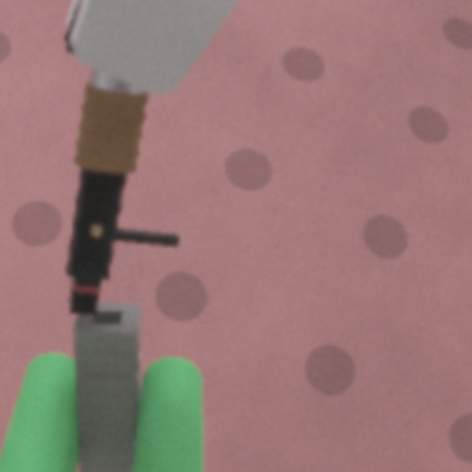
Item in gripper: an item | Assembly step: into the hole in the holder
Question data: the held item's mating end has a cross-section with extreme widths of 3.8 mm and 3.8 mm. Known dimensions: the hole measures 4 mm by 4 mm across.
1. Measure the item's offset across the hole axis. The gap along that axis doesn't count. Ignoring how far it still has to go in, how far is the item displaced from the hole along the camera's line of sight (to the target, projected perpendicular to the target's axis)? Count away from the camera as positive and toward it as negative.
+2 mm

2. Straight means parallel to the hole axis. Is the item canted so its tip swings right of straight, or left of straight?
Left

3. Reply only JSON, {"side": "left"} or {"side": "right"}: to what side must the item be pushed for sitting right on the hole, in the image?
{"side": "right"}
